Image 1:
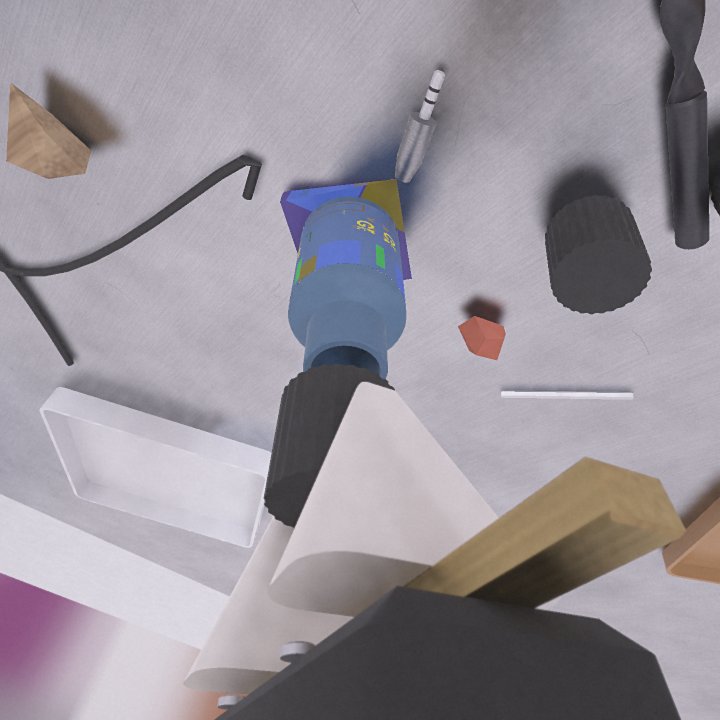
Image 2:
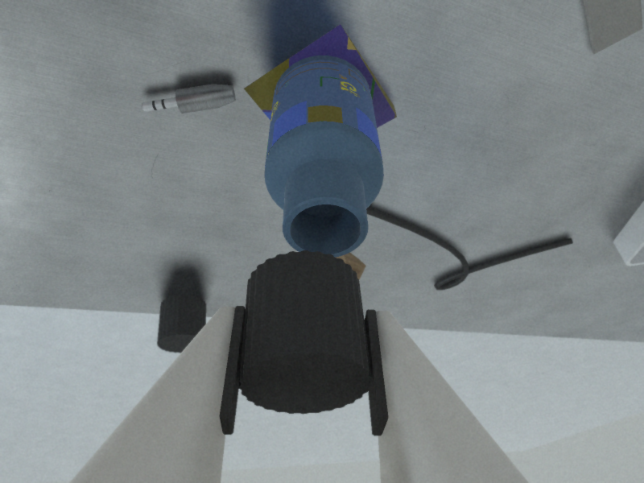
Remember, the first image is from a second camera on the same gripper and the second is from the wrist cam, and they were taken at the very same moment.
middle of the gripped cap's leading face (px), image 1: (340, 404)
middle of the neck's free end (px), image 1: (345, 371)
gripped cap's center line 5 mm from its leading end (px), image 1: (339, 420)
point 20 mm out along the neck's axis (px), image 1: (343, 426)
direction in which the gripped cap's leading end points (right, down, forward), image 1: [0.02, -0.72, 0.70]
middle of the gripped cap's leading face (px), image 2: (303, 288)
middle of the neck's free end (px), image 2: (325, 230)
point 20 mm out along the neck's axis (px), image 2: (326, 285)
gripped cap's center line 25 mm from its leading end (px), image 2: (305, 374)
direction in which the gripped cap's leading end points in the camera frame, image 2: [-0.05, -0.73, 0.69]
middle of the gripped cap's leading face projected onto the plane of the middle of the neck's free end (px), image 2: (304, 238)
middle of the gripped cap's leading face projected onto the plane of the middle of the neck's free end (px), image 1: (342, 354)
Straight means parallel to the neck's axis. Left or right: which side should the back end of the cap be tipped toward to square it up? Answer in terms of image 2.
Left
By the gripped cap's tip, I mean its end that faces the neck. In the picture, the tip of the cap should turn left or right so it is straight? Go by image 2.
right
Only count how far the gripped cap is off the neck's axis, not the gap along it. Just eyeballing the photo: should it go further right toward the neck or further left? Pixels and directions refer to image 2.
It should go further right.
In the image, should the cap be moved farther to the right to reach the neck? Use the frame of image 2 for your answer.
Yes
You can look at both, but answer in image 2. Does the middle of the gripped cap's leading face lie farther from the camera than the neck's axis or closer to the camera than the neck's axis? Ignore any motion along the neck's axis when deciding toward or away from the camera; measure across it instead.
farther
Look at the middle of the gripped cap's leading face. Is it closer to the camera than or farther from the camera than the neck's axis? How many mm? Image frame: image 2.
farther, 3.2 mm
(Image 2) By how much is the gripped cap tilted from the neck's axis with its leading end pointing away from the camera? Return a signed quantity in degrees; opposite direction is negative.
0
